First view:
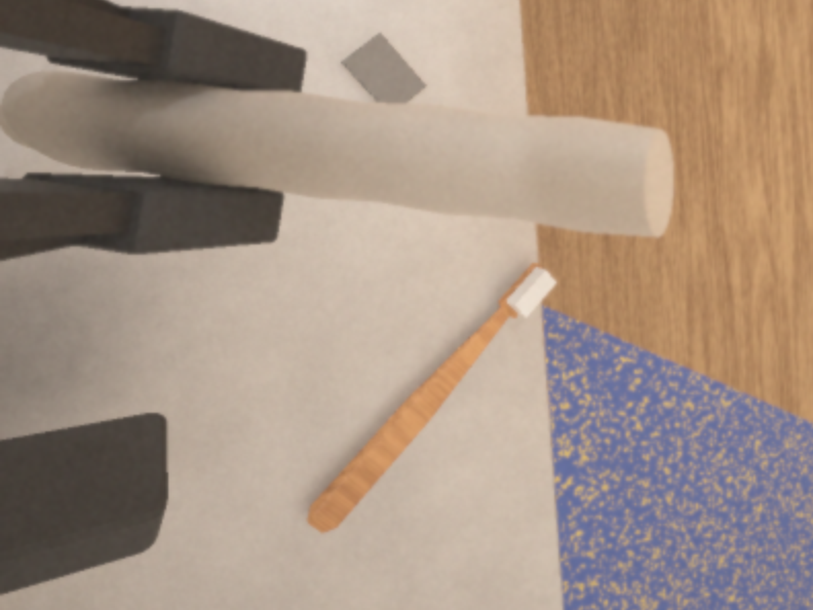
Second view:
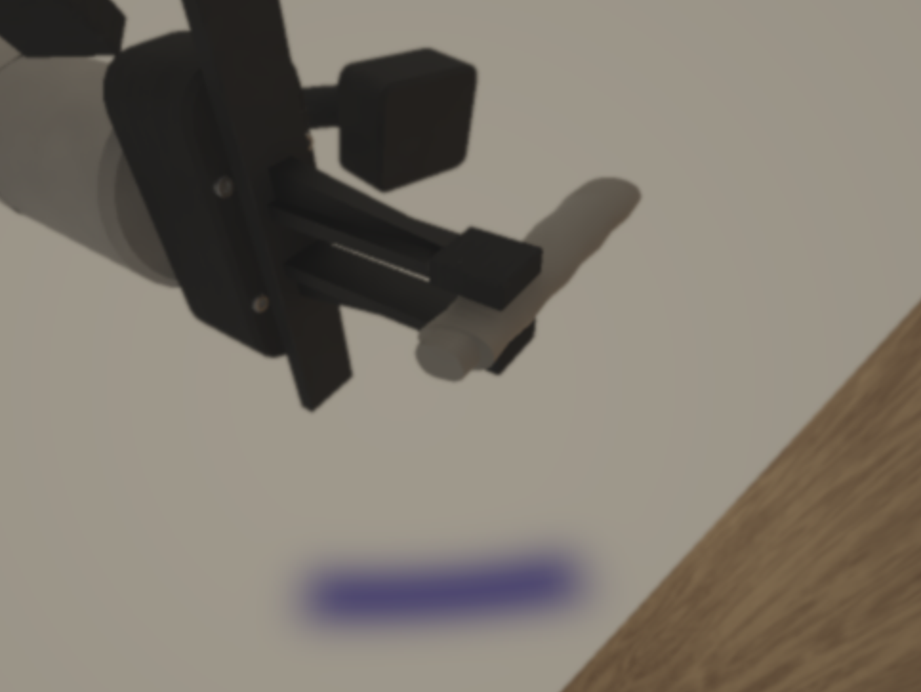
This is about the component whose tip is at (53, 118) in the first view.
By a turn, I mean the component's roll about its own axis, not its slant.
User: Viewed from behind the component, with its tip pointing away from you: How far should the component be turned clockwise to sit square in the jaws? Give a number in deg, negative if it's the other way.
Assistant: -15

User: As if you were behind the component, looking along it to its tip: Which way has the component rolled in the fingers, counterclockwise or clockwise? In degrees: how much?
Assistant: 15° clockwise

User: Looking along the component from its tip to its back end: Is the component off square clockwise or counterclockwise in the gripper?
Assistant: counterclockwise

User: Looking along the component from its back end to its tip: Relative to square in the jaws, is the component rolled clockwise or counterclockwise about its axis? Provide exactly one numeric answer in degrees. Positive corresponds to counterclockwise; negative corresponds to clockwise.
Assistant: -15
